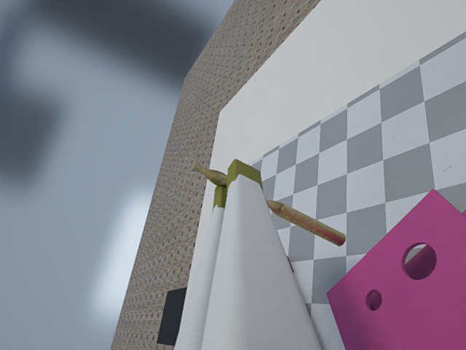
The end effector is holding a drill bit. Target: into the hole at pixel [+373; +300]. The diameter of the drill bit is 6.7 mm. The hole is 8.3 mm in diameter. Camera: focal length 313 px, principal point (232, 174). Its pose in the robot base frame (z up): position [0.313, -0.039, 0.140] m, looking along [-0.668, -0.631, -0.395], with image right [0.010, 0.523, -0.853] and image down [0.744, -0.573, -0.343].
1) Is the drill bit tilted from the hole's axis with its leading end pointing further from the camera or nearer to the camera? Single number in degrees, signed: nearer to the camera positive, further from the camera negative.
5
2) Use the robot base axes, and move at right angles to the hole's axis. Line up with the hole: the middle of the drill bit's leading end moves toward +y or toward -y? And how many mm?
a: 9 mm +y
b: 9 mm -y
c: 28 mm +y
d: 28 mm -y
a
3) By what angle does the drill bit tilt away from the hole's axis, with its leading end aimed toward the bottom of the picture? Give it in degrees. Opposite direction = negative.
1
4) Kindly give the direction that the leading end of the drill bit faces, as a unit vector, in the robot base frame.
[0.23, 0.10, -0.97]
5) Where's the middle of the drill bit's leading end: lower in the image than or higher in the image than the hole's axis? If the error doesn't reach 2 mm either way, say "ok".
Higher
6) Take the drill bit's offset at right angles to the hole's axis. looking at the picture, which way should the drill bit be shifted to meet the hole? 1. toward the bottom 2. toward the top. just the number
1
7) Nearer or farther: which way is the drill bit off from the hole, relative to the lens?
Farther
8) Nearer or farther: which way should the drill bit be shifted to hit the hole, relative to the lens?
Nearer
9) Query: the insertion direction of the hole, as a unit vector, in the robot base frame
[0.15, 0.05, -0.99]
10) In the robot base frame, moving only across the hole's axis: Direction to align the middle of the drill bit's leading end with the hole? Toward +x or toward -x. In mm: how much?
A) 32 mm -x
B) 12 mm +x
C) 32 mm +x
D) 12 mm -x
C
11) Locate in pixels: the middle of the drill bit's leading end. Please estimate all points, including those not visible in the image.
(342, 240)
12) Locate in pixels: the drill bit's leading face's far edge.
(339, 239)
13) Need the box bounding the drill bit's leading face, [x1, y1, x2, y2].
[338, 235, 346, 245]
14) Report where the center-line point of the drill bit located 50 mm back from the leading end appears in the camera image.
(254, 196)
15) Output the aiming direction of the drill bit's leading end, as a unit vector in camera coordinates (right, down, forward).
[0.88, 0.45, 0.16]
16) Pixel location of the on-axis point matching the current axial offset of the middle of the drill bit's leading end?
(370, 298)
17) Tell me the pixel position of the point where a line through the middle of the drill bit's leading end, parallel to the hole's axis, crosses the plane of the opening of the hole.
(345, 241)
